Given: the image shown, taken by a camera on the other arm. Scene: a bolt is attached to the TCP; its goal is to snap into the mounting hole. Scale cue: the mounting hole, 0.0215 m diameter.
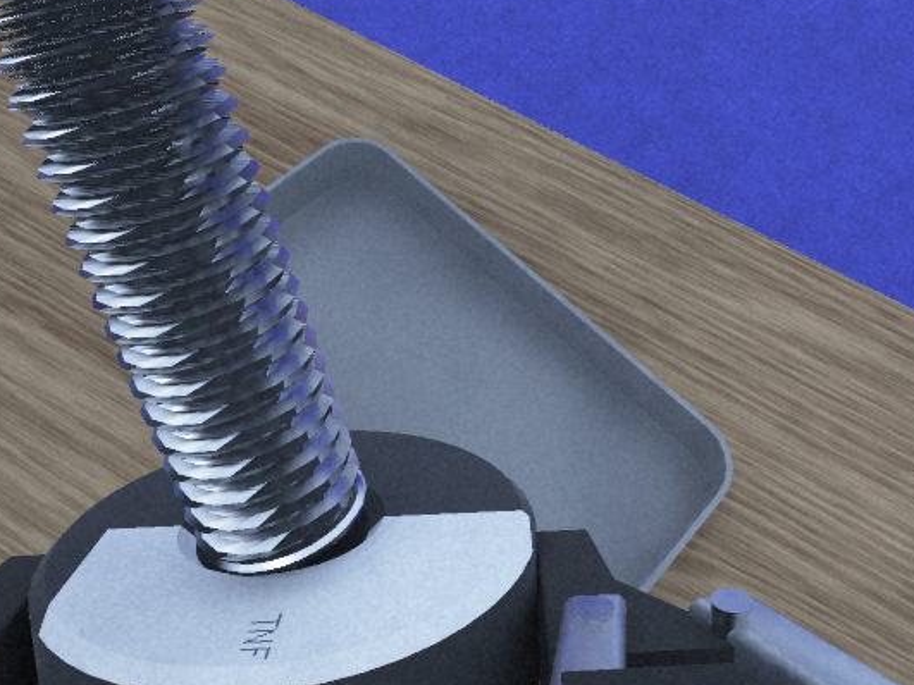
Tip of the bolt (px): (287, 519)
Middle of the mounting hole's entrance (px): (283, 519)
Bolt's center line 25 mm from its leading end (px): (217, 336)
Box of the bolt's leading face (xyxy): [211, 470, 362, 575]
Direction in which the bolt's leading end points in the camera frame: [0.20, 0.90, 0.39]
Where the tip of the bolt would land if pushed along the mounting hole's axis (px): (289, 551)
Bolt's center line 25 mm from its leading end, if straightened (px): (271, 314)

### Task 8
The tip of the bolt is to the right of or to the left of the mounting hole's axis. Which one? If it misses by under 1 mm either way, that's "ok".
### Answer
ok

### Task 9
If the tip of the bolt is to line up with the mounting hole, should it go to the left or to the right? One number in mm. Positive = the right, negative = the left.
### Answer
0

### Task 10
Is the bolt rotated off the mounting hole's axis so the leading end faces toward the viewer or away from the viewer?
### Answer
Away

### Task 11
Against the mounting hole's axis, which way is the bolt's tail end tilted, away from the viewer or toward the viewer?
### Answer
Toward

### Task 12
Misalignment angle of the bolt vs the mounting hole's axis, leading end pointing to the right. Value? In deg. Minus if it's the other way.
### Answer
13

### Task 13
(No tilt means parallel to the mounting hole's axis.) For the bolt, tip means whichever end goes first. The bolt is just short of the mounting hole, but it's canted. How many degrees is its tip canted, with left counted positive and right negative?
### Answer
-13°

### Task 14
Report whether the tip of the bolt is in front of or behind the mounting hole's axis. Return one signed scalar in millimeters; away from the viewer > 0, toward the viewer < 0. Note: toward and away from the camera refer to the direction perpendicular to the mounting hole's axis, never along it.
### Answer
-8

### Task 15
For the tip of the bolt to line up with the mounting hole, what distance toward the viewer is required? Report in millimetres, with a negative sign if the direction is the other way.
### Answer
-8
